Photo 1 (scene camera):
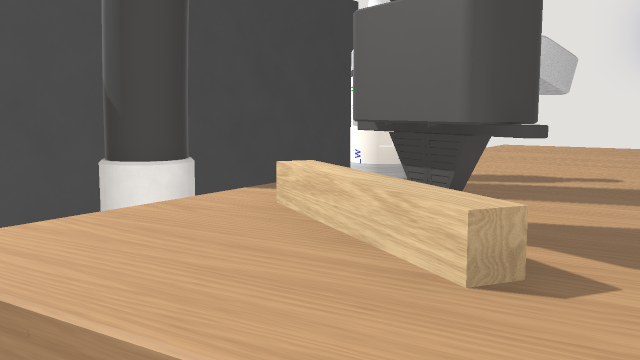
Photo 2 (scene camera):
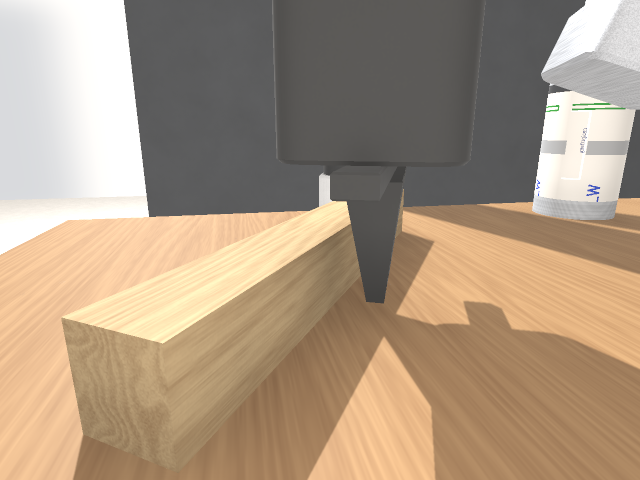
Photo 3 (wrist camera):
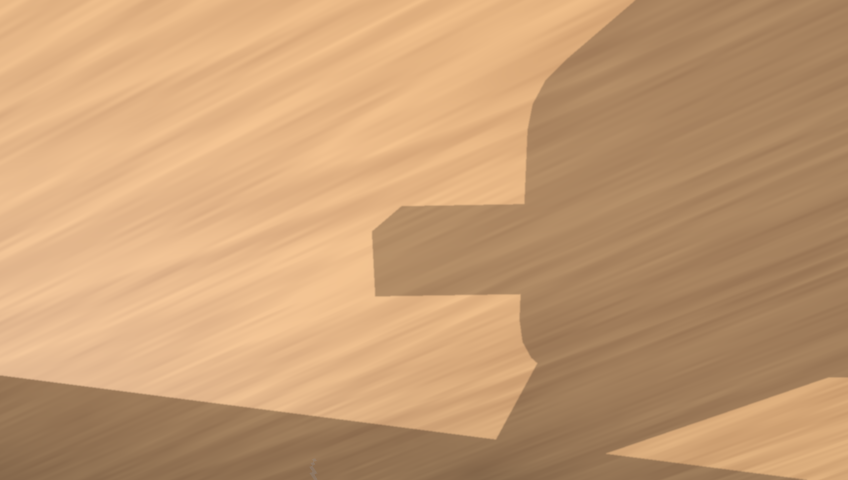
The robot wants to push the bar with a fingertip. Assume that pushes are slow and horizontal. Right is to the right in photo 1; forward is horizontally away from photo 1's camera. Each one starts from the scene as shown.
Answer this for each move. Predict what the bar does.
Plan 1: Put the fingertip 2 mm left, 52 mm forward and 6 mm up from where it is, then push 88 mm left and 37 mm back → It slides, and turns counterclockwise by about 30° (seen from above).
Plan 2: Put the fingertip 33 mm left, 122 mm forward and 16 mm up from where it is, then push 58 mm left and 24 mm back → It slides, and turns counterclockwise by about 15° (seen from above).
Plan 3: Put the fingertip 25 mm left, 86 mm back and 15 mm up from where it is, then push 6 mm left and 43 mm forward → It slides along with almost no turn.
